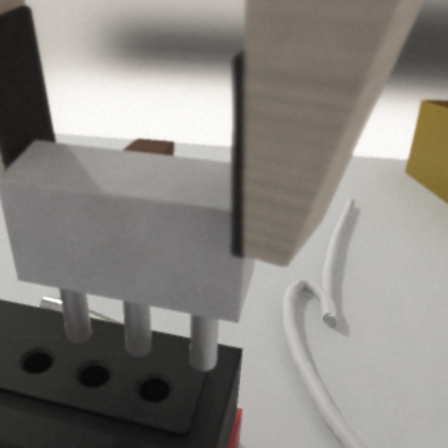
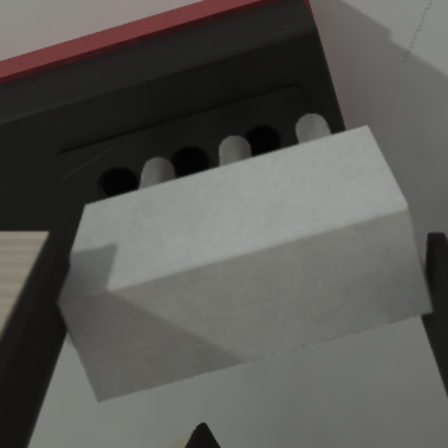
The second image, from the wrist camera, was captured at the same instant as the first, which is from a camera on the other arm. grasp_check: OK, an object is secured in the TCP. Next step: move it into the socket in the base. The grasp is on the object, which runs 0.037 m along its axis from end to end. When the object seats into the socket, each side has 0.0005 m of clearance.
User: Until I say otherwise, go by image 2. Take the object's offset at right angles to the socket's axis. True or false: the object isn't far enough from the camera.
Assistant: True
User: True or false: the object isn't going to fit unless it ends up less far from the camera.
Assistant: False
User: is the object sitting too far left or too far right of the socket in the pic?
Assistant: too far right
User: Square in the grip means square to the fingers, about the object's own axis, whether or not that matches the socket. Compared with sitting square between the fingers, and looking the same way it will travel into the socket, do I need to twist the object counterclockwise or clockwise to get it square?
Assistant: clockwise
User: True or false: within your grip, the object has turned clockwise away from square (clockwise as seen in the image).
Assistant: False
